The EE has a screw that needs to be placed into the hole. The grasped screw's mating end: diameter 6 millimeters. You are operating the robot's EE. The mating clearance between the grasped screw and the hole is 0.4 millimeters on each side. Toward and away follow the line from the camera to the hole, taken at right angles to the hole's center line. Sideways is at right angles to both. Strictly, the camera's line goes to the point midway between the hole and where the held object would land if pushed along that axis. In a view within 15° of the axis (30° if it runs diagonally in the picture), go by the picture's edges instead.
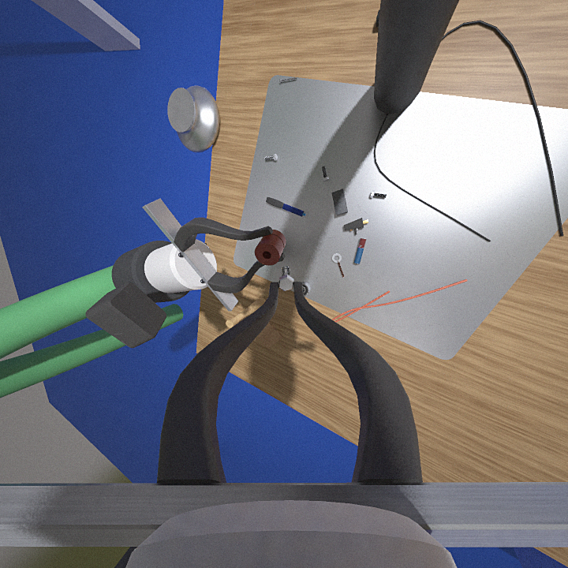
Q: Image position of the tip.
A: (285, 269)
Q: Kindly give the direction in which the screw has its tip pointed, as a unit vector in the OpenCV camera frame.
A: [0.00, -0.49, 0.87]
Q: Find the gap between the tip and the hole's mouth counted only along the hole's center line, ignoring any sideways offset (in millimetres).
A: 3
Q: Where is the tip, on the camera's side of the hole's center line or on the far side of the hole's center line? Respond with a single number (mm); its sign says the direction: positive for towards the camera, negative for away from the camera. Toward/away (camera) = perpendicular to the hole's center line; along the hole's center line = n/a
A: -2
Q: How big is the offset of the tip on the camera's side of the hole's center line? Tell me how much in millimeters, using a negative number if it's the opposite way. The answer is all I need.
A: -2
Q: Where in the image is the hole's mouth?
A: (266, 255)
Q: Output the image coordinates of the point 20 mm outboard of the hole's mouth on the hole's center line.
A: (258, 270)
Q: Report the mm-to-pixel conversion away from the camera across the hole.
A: 1.1
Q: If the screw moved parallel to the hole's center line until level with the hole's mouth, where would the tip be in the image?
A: (286, 266)
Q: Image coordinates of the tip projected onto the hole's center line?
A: (265, 257)
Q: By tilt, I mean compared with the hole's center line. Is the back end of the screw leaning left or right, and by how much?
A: Right, 7.2°
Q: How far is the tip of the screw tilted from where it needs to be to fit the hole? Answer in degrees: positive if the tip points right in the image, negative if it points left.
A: -7.2°
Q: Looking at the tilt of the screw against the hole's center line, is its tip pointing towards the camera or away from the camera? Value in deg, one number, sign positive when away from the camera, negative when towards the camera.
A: 14.8
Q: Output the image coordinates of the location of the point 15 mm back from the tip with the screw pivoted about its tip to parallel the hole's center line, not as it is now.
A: (281, 281)
